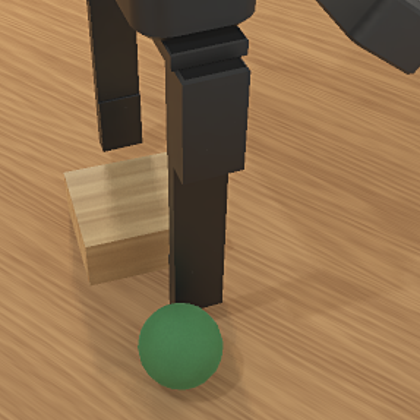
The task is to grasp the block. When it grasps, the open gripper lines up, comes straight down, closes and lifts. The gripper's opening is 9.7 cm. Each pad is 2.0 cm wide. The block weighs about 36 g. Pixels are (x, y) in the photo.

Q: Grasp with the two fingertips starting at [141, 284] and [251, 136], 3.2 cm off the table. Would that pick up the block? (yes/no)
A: no
